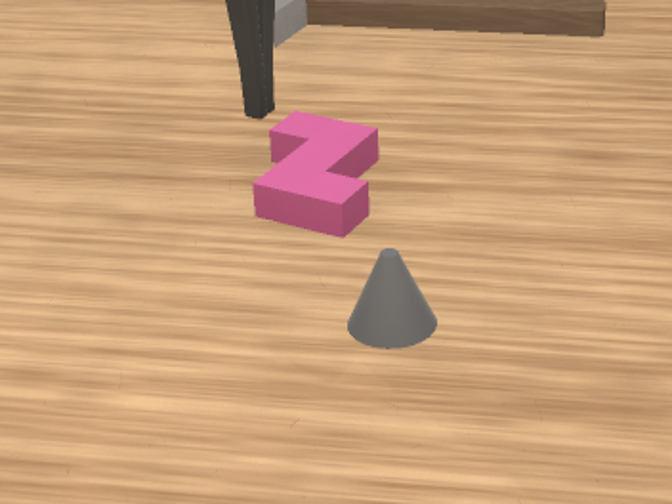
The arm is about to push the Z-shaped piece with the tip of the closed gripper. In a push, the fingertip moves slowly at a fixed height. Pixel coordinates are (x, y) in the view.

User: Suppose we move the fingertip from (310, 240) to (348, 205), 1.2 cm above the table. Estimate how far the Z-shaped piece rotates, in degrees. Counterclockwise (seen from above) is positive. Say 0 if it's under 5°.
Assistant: 12
